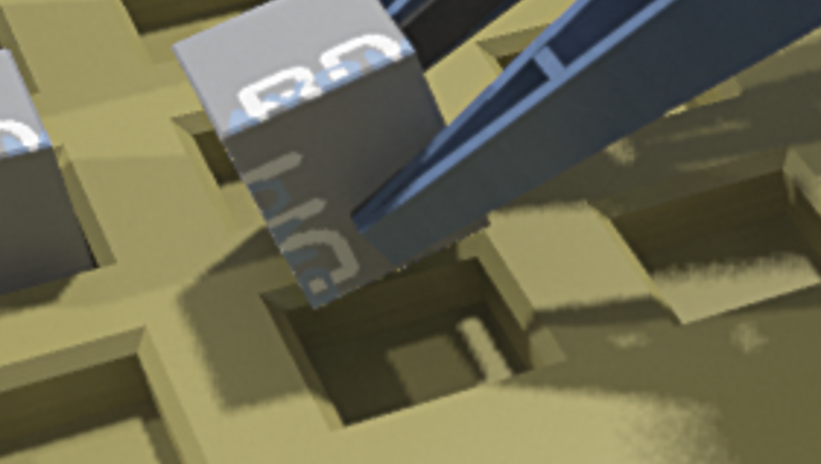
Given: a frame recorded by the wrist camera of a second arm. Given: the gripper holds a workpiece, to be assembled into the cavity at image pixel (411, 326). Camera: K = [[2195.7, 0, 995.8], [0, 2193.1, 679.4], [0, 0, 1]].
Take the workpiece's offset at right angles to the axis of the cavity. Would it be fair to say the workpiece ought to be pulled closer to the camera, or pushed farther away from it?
pulled

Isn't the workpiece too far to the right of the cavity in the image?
No

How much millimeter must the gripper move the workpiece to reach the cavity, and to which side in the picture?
2 mm to the right

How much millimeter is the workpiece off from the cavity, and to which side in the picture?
2 mm to the left

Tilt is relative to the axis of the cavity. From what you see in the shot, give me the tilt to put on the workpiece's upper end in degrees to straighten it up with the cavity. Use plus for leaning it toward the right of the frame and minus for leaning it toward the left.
12°
